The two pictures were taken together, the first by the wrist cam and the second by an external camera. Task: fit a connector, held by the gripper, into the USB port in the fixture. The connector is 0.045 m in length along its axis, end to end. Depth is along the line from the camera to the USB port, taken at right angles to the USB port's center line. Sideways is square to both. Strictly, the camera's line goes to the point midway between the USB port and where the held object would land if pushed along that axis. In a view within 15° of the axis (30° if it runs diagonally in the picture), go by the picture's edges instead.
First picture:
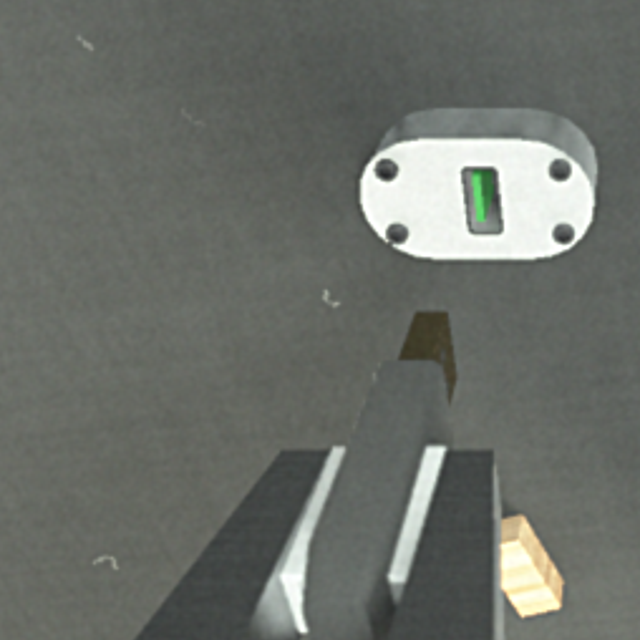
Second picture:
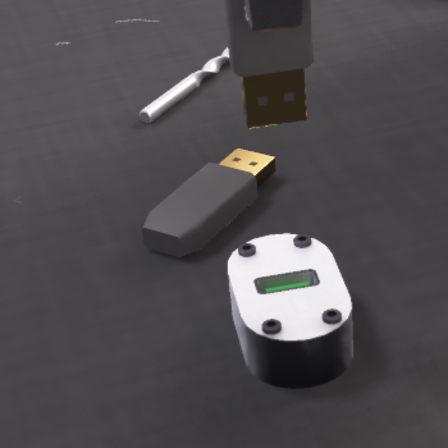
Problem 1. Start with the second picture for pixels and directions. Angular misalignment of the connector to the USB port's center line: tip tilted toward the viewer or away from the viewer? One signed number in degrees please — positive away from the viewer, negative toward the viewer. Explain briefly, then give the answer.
Tip at (275, 119)
10 mm back along its center line: (272, 73)
If it were straight, that would be at (272, 73)
The difference has a component of 0.0 px away from the viewer
At about 2.27 px/mm, that's 0.0 / 2.27 = 0.0 mm
Its back end leans asin(0.0 / 10) = 0° that way
Answer: 0
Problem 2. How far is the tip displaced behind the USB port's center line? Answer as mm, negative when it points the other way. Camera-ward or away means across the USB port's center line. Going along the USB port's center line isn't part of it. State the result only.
0.0
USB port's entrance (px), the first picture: (482, 201)
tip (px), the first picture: (437, 344)
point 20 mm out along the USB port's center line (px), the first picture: (462, 264)
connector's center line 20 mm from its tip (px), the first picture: (403, 451)
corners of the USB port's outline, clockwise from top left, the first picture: (464, 169), (494, 169), (500, 231), (471, 231)
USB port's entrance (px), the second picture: (286, 281)
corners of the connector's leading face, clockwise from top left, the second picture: (244, 119), (302, 110), (307, 120), (248, 129)
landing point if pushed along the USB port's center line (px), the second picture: (287, 281)
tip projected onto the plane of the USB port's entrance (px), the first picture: (482, 201)
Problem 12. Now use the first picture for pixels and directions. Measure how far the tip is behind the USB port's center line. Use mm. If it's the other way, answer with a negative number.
+0.1
